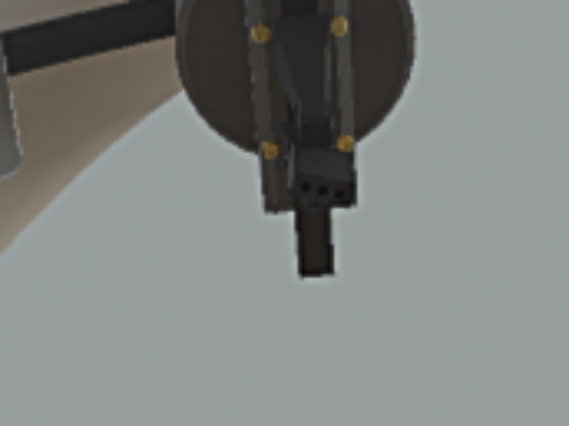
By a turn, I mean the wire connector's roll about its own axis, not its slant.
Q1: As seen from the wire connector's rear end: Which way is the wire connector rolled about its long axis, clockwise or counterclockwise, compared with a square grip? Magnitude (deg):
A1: counterclockwise, 17°
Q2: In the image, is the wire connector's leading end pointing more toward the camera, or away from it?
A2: toward
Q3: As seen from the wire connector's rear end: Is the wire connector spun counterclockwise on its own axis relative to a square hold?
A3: yes
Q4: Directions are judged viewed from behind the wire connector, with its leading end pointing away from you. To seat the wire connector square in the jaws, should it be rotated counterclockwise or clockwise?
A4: clockwise
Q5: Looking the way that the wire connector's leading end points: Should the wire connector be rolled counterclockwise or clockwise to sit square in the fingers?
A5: clockwise
